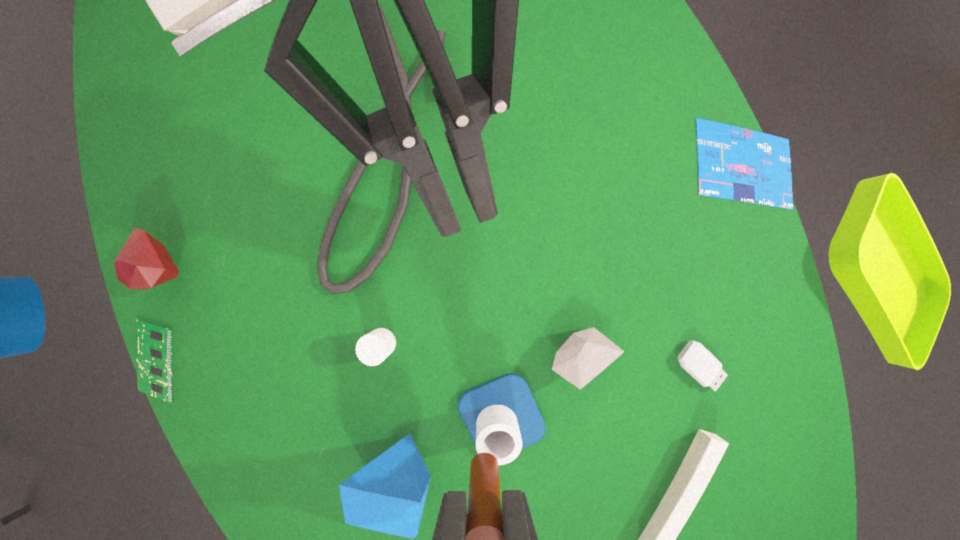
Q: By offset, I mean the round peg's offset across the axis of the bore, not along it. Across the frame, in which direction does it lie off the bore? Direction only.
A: left

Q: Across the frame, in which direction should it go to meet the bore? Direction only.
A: right

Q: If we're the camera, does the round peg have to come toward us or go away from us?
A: toward us

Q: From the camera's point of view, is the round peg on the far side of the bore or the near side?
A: The far side

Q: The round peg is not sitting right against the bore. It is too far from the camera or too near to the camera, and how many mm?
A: Too far from the camera, by 11 mm.
